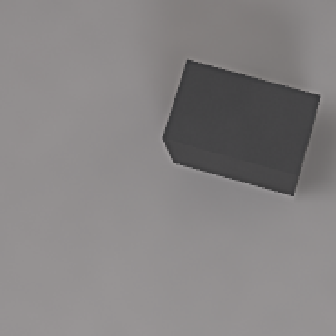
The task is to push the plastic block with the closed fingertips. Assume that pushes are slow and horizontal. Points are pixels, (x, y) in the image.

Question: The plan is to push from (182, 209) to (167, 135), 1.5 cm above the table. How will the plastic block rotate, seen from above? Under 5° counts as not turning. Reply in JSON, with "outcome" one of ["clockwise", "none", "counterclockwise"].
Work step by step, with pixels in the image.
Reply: In the image, it goes mostly up.
The center of mass is at (242, 131).
The push's line passes left of the center of mass.
Pushing up, left of the center of mass, turns it clockwise.
Answer: {"outcome": "clockwise"}
